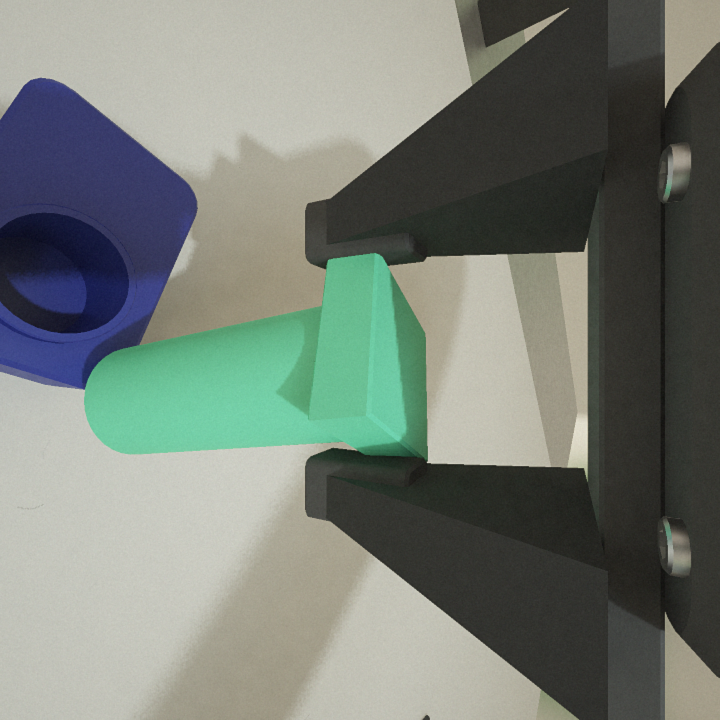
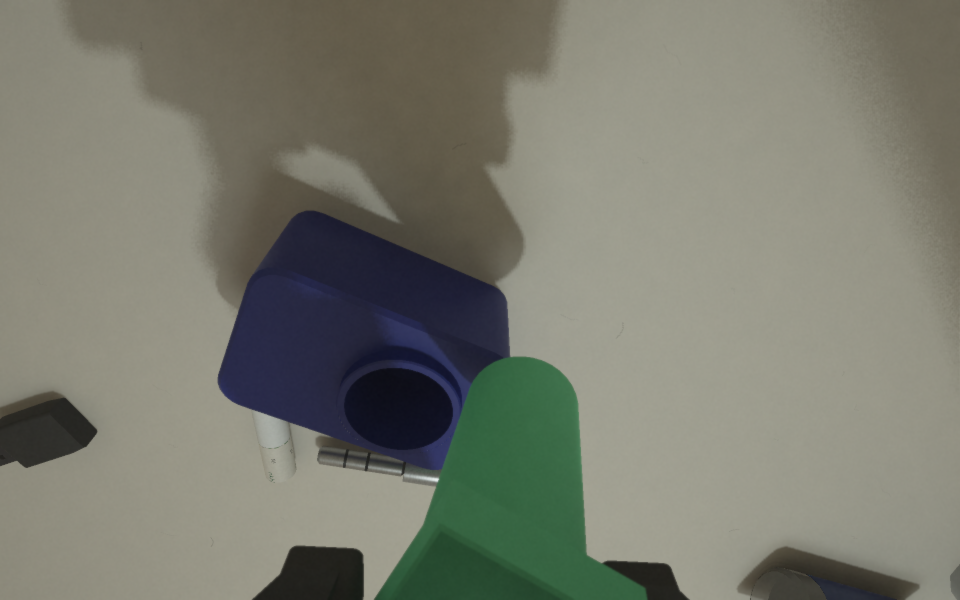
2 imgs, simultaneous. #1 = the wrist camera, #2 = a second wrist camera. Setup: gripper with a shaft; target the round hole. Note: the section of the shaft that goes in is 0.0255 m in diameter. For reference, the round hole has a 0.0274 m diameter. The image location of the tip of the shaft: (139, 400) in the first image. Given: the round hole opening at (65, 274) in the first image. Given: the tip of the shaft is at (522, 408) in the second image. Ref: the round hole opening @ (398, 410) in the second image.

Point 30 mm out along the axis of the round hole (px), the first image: (121, 253)
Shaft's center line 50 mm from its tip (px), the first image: (321, 375)
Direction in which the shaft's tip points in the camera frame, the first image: [-0.91, 0.14, 0.39]
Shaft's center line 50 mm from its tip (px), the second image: (500, 565)
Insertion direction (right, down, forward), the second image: [0.01, -0.52, 0.85]
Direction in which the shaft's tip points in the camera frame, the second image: [0.13, -0.29, 0.95]
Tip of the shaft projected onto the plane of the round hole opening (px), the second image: (519, 380)
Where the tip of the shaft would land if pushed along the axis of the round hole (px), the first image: (121, 397)
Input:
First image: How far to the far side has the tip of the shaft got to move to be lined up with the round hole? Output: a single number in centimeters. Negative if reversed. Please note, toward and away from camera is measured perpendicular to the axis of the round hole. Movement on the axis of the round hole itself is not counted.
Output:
-0.78
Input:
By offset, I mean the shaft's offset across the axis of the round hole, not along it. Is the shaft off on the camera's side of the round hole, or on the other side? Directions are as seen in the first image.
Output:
the other side
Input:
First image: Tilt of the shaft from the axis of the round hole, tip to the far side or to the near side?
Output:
Near side
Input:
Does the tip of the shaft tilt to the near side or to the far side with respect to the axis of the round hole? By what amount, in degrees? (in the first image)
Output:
Near side, 15°
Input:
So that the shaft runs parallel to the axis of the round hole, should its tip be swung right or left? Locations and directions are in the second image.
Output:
Left
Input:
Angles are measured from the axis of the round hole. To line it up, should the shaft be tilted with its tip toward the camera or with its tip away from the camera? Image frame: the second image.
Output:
Tilt it 14° with its tip toward the camera.
